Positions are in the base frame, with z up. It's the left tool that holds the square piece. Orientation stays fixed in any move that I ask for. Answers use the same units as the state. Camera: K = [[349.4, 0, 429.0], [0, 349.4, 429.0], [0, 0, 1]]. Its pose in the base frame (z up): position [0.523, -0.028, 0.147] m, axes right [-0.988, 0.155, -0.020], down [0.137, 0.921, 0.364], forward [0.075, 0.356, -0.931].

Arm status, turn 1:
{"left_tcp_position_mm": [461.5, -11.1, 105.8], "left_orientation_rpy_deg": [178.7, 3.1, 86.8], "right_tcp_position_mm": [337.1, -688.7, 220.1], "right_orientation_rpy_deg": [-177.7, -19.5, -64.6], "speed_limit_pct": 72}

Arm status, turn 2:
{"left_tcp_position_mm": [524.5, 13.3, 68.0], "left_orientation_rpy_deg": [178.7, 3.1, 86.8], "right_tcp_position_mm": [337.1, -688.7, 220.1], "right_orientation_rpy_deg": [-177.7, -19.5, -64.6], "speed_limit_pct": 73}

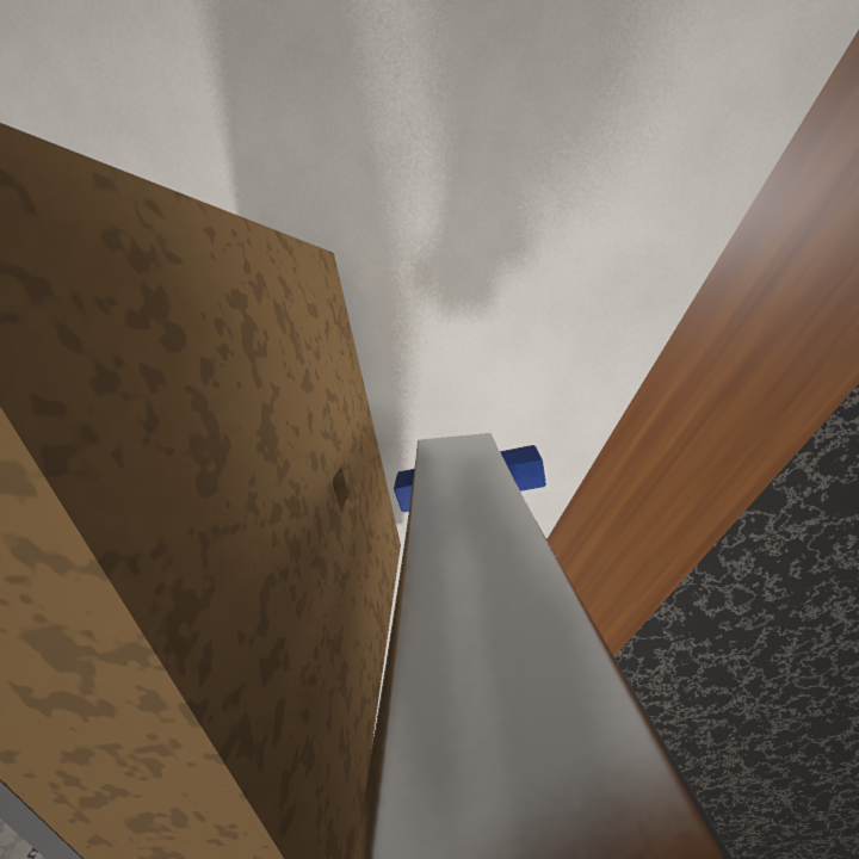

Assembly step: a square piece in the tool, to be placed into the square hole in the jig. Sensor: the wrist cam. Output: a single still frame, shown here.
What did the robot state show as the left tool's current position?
[524.5, 13.3, 68.0]

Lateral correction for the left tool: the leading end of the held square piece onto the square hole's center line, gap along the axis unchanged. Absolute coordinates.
[524.5, 9.9, 68.9]

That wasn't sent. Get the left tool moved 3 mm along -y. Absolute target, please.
[524.5, 10.3, 68.0]
